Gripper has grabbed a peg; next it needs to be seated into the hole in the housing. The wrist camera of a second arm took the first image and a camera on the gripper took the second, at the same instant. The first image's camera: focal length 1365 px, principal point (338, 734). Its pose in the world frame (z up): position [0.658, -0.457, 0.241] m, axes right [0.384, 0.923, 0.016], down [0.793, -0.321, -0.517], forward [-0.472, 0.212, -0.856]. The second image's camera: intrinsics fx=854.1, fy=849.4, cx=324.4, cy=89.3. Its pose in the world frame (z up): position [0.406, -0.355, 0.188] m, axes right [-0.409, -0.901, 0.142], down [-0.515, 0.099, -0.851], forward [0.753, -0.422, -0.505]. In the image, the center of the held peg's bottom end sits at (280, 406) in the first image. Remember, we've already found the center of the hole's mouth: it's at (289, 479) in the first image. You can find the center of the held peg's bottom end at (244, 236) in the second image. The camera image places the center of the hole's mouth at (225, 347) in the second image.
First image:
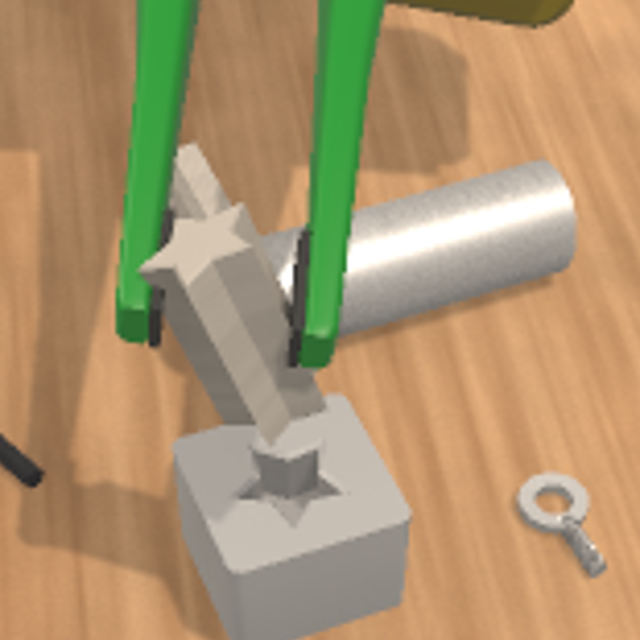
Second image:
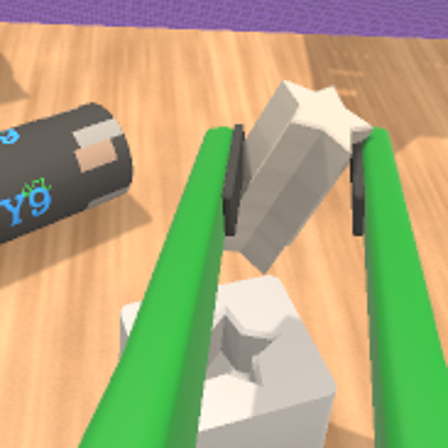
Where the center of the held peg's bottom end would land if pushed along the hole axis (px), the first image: (283, 504)
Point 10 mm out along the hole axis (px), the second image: (230, 309)
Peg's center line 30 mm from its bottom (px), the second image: (324, 117)

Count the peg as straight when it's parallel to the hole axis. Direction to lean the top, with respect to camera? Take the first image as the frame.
Toward the camera.

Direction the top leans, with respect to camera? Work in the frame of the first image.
Away from the camera.
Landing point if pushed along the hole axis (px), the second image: (232, 325)
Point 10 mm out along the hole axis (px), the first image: (288, 438)

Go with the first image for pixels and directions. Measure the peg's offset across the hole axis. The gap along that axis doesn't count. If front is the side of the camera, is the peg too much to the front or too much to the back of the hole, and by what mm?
Too much to the front, 6 mm.

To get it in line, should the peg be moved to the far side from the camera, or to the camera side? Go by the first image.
To the far side from the camera, 6 mm.

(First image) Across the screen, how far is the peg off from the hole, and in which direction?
1 mm to the left

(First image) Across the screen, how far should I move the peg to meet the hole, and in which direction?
1 mm to the right
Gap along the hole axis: 0.023 m

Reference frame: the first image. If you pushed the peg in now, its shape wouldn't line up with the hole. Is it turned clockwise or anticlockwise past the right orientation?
It's turned clockwise past it.
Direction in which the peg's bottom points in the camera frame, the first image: [0.33, 0.54, 0.78]

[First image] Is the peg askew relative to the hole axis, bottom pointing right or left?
Right

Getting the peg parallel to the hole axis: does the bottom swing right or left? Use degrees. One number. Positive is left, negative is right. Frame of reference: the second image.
-20.5
